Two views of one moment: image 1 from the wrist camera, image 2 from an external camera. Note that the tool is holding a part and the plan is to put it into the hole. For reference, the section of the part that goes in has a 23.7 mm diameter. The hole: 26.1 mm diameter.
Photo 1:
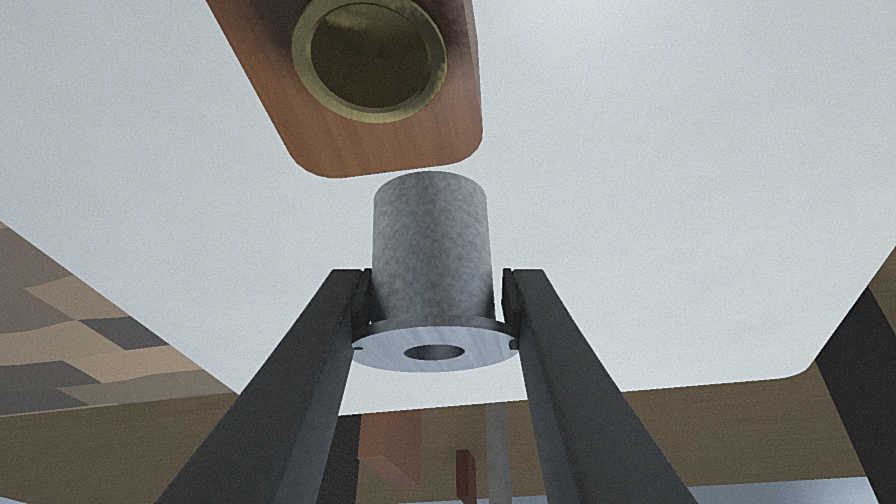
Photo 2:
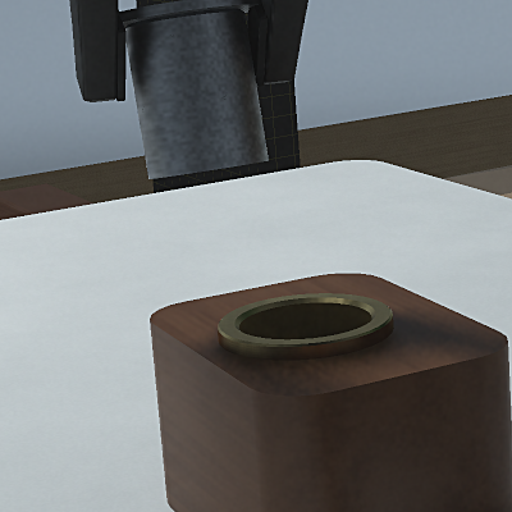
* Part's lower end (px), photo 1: (430, 202)
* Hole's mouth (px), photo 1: (369, 62)
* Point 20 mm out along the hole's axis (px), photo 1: (360, 121)
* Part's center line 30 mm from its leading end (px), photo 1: (434, 340)
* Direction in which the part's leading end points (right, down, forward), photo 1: [-0.04, -0.90, 0.43]
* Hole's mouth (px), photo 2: (305, 317)
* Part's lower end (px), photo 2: (209, 169)
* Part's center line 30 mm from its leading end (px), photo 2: (184, 18)
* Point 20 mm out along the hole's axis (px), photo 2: (298, 218)
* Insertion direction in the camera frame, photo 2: [0.05, 0.97, 0.24]
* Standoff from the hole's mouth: 29 mm
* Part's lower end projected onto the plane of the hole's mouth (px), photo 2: (220, 309)
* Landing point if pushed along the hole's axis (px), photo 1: (432, 114)

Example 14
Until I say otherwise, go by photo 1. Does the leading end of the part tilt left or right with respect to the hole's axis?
Left

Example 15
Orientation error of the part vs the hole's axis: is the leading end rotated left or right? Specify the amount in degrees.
Left, 4°

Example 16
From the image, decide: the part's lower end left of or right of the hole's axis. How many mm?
Right, 15 mm

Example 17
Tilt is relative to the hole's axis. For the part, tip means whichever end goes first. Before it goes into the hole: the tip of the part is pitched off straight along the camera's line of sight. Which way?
Toward the lens

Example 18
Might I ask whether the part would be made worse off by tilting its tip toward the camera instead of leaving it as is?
Yes

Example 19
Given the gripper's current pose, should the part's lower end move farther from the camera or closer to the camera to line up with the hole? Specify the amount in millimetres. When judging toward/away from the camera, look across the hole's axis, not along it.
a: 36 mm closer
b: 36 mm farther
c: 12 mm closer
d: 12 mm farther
c

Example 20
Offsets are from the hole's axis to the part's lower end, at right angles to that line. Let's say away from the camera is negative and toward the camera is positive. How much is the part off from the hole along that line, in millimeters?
-12 mm
